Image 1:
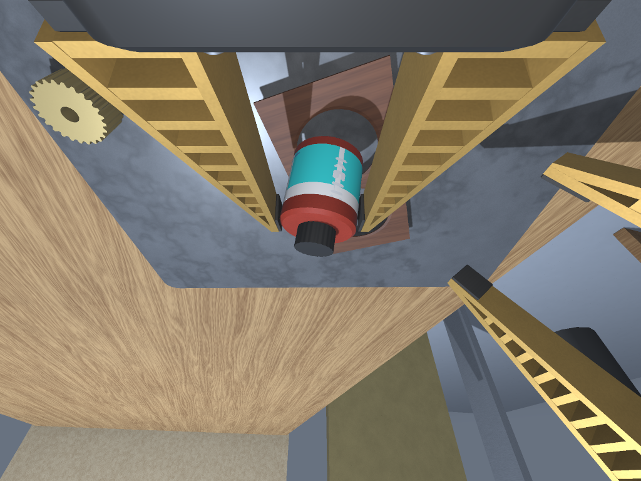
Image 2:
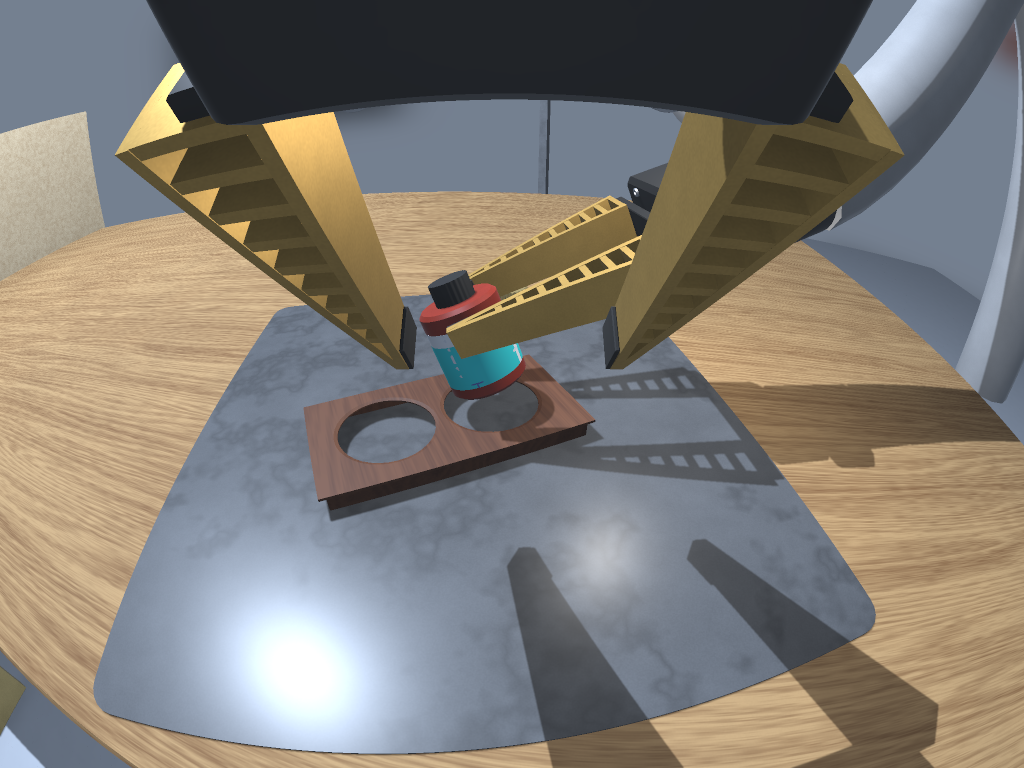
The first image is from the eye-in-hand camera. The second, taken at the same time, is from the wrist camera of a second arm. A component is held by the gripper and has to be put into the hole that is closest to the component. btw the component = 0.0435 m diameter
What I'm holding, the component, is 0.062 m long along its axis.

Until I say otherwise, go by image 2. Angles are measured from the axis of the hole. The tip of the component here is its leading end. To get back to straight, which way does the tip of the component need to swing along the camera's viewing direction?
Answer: Away from the camera
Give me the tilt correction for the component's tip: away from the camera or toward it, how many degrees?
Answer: Away from the camera, 7°
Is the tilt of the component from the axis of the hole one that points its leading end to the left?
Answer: no
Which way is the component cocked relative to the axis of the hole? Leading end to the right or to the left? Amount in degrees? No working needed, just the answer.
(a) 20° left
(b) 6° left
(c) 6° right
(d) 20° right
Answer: d
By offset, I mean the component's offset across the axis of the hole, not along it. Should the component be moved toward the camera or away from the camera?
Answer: toward the camera
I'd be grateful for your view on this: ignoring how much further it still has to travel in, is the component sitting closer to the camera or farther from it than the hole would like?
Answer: farther
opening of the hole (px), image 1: (337, 150)
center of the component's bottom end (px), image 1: (328, 158)
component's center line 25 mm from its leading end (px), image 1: (323, 192)
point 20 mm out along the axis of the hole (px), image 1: (338, 168)
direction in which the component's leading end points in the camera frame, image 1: [0.14, -0.91, 0.38]
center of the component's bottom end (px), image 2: (490, 379)
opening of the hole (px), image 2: (491, 401)
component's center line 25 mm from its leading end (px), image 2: (473, 340)
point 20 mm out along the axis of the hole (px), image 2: (490, 370)
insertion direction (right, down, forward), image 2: [-0.01, 0.84, 0.54]
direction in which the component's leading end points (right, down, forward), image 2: [0.35, 0.84, 0.42]
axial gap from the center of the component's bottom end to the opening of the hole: 10.3 mm
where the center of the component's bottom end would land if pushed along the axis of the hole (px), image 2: (490, 395)
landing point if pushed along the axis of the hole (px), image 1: (328, 150)
